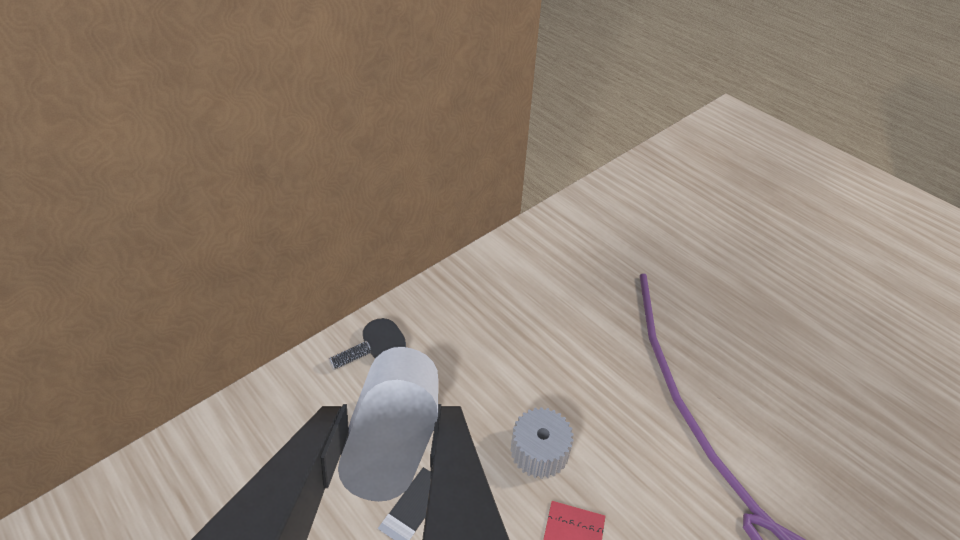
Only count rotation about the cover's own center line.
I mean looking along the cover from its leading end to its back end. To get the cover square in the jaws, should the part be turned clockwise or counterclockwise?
clockwise

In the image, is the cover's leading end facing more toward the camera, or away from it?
away
